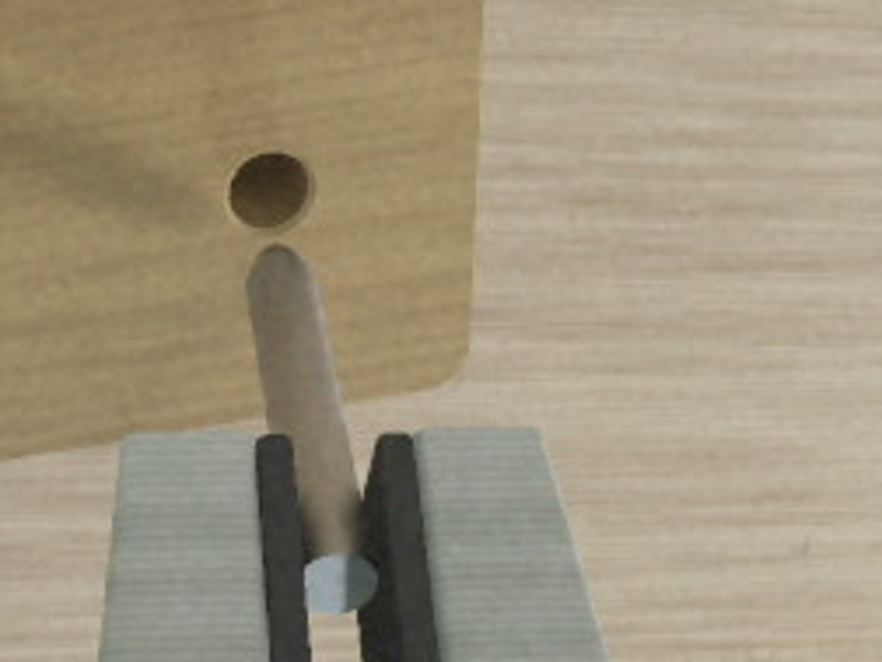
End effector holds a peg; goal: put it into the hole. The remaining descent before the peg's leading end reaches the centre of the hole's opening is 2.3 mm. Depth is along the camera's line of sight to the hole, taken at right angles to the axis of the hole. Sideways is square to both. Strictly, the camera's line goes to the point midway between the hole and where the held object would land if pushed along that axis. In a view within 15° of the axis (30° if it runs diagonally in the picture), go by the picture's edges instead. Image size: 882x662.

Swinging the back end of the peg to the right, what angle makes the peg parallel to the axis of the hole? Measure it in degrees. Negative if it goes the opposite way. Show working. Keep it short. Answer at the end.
Tip at [275, 260]
30 mm back along its center line: [333, 570]
If it were straight, that would be at [400, 526]
The difference has a component of 79.5 px to the left
At about 18.59 px/mm, that's 79.5 / 18.59 = 4.3 mm
Its back end leans asin(4.3 / 30) = 8° that way, so its tip points to the right
So: 8
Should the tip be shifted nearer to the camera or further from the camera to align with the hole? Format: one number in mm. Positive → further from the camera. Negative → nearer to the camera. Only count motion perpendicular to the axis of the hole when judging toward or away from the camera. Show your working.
Tip at [275, 260], hole at [270, 193]
Gap along the axis ≈ 2.3 mm
Pushed straight in, it lands at [267, 244]
Its miss has a component of 43.8 px further from the camera
Scale that way ≈ 13.27 px/mm
Offset = 43.8 / 13.27 = 3.3 mm
So: -3.3
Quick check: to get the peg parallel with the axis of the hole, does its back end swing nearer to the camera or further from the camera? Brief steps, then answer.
If it were straight, the peg would be seen about 31° from end-on
It's seen about 34° from end-on
Its back end leans 34 - 31 = 3° further from the camera, so its tip points nearer to the camera
So: Nearer
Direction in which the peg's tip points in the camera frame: [-0.05, -0.71, 0.70]
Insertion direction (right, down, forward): [-0.17, -0.64, 0.75]
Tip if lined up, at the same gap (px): [278, 209]
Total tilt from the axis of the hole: 8°
